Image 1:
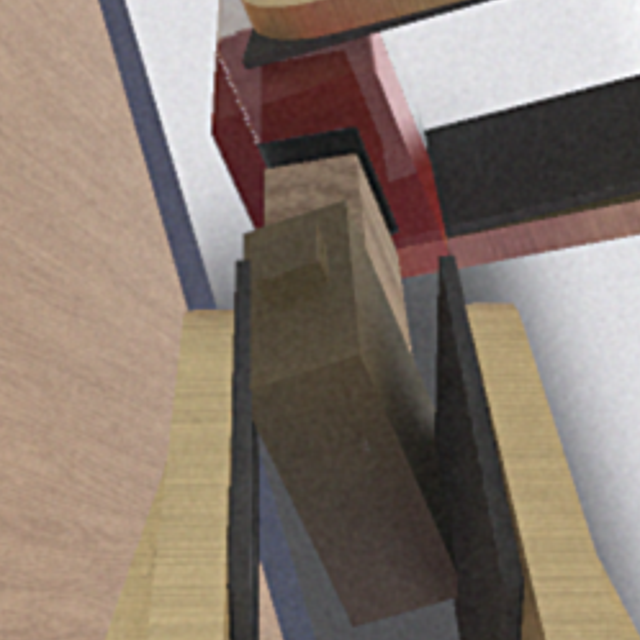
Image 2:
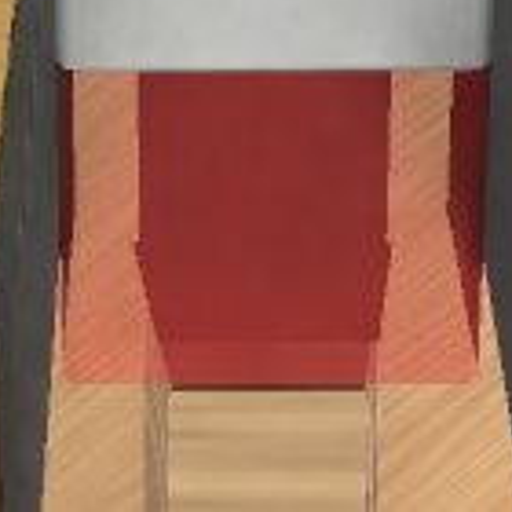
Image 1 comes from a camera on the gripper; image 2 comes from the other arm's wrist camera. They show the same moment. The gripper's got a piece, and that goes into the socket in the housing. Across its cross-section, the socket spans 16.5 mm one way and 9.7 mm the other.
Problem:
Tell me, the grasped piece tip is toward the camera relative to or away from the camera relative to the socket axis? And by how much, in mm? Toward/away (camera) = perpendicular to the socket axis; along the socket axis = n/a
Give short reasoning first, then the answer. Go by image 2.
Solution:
Image 2: tip at (265, 345), socket at (265, 291)
Image 1: tip at (334, 215), socket at (332, 195)
Let g be the gap along the axis, d the offset away from image 2's camera, and s the offset to the right in image 2
s ≈ 0.1 mm
In image 2 it looks 3.4 mm out along the axis: 0.82 g - 0.58 d = 3.4
In image 1 it looks 0.0 mm across the axis (right is positive): -0.95 d + 0.32 s = 0.0
Solving: g = 4.2 mm, d = 0.0 mm
=> 0.0 mm

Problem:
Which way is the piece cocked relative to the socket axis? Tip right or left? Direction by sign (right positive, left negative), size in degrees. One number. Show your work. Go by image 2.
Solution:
Tip at (265, 345)
10 mm back along its center line: (264, 474)
If it were straight, that would be at (264, 474)
The difference has a component of 0.0 px left
At about 15.11 px/mm, that's 0.0 / 15.11 = 0.0 mm
Its back end leans asin(0.0 / 10) = 0° that way
=> 0

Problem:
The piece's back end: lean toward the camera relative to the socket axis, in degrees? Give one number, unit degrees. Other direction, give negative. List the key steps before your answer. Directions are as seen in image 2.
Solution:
Tip at (265, 345)
10 mm back along its center line: (264, 474)
If it were straight, that would be at (264, 474)
The difference has a component of 0.3 px away from the camera
At about 10.43 px/mm, that's 0.3 / 10.43 = 0.0 mm
Its back end leans asin(0.0 / 10) = 0° that way
=> 0

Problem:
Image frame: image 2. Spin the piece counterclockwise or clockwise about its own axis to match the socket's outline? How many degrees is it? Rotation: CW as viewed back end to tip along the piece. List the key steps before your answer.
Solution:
Across its tip, its midline runs from (151, 345) to (380, 345)
Matched to the socket, that would run from (151, 345) to (380, 345)
So it's rolled about 0°
=> 0 degrees
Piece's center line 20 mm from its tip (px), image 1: (342, 326)
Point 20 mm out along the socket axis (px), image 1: (341, 300)
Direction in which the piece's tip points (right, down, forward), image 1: [0.01, -0.42, 0.91]
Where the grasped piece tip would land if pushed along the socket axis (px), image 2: (266, 291)
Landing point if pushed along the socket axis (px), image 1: (332, 195)
